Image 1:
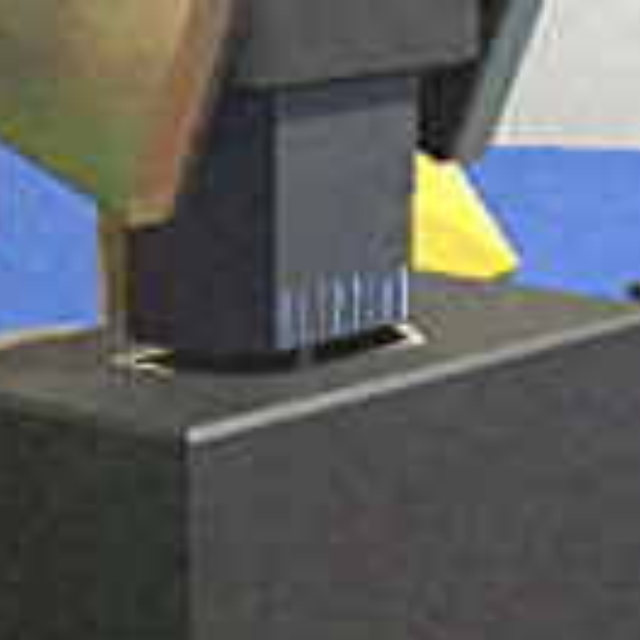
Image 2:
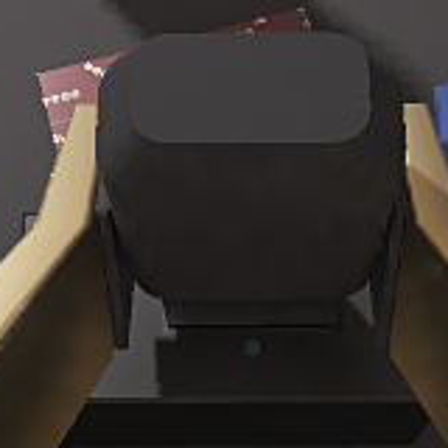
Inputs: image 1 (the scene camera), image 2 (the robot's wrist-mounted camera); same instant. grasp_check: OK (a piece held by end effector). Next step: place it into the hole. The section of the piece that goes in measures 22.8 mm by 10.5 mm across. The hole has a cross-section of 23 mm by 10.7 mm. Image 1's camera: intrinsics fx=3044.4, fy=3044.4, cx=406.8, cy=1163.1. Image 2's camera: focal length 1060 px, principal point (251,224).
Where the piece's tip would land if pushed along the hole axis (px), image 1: (286,346)
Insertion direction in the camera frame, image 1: [-0.02, 0.90, 0.44]
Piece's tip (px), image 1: (286,328)
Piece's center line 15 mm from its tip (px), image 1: (288,106)
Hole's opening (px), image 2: (252,291)
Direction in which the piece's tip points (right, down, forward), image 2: [0.00, 0.39, 0.92]
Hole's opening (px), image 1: (286,346)
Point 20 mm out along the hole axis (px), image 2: (252,236)
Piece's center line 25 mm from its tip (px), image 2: (251,215)
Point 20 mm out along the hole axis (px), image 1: (288,49)
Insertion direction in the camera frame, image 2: [0.00, 0.39, 0.92]
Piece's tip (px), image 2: (252,287)
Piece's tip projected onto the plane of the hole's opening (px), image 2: (252,290)
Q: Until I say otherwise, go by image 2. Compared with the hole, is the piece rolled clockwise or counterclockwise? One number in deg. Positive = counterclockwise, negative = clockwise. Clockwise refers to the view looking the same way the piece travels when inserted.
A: 0
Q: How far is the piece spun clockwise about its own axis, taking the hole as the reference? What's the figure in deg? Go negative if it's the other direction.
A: 0
